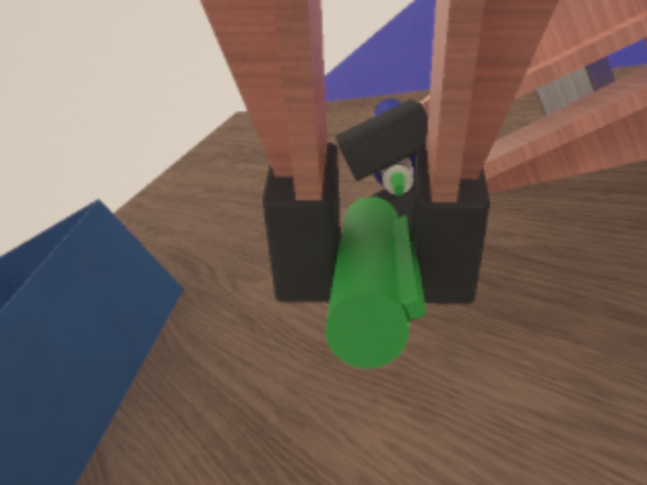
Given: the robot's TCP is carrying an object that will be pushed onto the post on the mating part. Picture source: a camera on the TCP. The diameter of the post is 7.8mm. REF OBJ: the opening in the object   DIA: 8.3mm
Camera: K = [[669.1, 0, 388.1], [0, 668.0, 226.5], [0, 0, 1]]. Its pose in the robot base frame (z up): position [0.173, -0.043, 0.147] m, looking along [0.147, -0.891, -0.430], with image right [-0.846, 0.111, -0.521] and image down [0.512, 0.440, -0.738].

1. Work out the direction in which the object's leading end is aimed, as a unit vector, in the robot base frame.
[0.00, -0.98, -0.18]
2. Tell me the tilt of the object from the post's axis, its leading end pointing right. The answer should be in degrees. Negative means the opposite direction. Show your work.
Leading end at (371, 222)
30 mm back along its center line: (369, 279)
If it were straight, that would be at (368, 279)
The difference has a component of 0.1 px right
At about 6.57 px/mm, that's 0.1 / 6.57 = 0.0 mm
Its rear end leans asin(0.0 / 30) = 0° that way
=> 0
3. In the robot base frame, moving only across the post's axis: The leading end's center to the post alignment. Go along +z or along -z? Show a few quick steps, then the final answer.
Move right ≈ 6.0 mm, along [-0.85, 0.10, -0.52]
Move toward the bottom of the picture ≈ -1.9 mm, along [0.53, 0.16, -0.83]
z: 6.0 × -0.52 + -1.9 × -0.83 = -1.5 mm
=> -z
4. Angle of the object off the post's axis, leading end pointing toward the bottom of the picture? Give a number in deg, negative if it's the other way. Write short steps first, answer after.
Leading end at (371, 222)
30 mm back along its center line: (369, 279)
If it were straight, that would be at (368, 279)
The difference has a component of 0.0 px toward the top of the picture
At about 6.11 px/mm, that's 0.0 / 6.11 = 0.0 mm
Its rear end leans asin(0.0 / 30) = 0° that way
=> 0
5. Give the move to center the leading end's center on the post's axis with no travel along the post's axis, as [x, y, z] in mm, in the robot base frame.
[-6.1, 0.3, -1.5]
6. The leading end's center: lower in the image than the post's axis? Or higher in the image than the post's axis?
lower
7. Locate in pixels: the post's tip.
(399, 190)
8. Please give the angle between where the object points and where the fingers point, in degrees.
66°
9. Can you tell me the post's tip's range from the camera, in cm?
14.8 cm
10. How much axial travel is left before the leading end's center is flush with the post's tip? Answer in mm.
Hard to tell when looking along the axis: about 8 to 23 mm. A look from the side would help.
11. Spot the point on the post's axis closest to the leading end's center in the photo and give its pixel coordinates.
(401, 213)
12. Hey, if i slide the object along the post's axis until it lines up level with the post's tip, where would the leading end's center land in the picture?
(372, 198)
